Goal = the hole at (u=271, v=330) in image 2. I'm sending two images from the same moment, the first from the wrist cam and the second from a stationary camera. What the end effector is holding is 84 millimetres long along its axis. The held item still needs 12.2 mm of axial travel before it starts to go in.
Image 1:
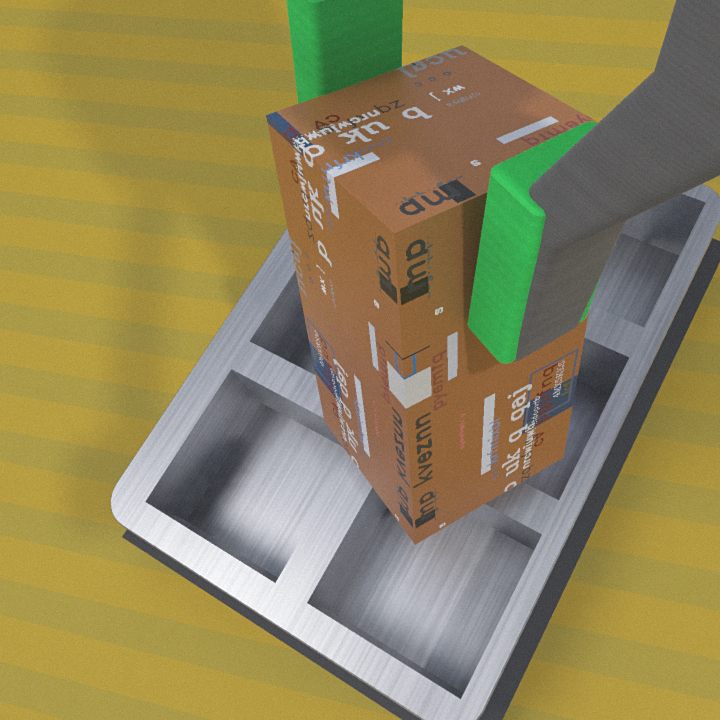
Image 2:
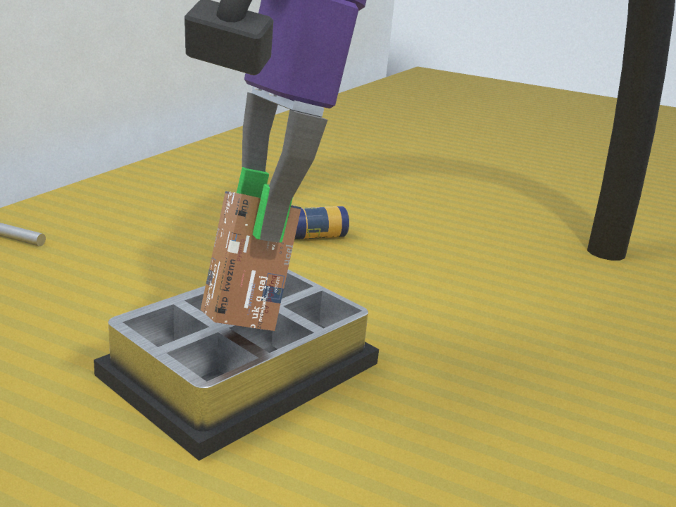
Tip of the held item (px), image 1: x=439, y=439
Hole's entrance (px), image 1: x=518, y=390
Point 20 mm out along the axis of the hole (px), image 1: x=521, y=363
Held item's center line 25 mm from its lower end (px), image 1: x=438, y=369
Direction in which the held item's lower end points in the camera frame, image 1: [0.08, 0.69, 0.72]
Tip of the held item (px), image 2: x=236, y=320
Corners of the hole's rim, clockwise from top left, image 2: x=228, y=327, x=273, y=309, x=314, y=332, x=269, y=353
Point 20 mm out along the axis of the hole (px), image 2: x=273, y=305
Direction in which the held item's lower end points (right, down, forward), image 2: [-0.21, 0.98, 0.04]
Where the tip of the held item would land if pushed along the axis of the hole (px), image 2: x=236, y=335
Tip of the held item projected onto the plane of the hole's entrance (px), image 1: x=442, y=451

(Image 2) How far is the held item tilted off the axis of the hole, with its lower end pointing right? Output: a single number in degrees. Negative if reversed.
-9

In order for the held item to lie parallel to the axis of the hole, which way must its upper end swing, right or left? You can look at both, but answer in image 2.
Left

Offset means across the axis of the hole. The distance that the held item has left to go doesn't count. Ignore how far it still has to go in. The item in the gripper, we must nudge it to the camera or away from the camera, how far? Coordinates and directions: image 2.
Away from the camera, 8.7 mm.

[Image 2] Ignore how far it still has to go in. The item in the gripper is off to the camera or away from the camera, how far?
To the camera, 8.7 mm.

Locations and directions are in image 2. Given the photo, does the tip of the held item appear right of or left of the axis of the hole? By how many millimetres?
24.3 mm left

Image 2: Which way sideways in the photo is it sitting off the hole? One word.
left

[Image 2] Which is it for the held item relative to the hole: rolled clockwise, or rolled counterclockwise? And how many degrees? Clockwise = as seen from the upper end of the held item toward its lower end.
26° clockwise

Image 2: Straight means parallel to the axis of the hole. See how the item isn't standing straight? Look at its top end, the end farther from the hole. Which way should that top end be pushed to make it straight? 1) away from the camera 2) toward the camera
2

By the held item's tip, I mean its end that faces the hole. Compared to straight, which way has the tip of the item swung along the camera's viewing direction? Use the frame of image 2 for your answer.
Toward the camera

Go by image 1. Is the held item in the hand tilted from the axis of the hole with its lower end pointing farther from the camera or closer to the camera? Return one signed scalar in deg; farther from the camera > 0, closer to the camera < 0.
-22

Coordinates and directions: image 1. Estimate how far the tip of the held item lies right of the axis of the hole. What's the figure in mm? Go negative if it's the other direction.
-20.0
